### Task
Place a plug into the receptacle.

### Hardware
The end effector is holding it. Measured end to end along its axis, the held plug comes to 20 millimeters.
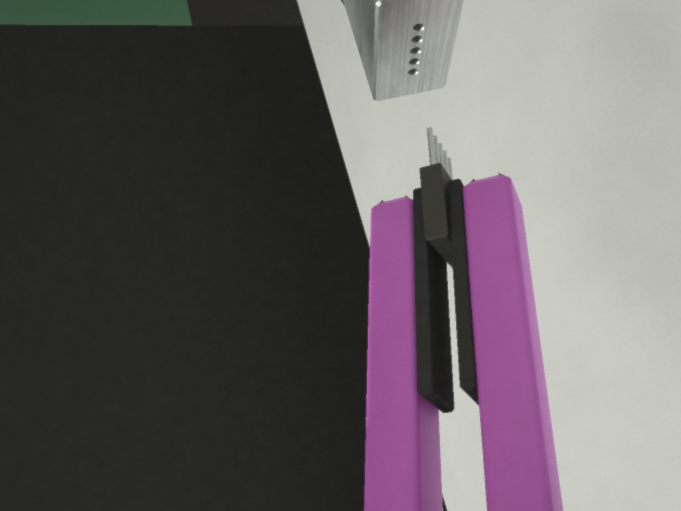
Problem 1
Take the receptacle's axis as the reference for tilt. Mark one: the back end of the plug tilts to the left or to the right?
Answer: left

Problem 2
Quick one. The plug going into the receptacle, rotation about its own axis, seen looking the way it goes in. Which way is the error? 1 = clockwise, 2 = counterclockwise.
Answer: 2

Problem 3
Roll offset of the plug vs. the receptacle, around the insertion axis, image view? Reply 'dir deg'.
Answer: ccw 25

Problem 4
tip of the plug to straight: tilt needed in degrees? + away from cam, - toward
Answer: -6°

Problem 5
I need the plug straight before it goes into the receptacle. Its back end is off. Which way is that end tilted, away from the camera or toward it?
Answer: Toward the camera.

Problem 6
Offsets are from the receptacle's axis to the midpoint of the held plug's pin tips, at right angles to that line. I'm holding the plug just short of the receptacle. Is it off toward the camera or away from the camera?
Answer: It's off away from the camera.
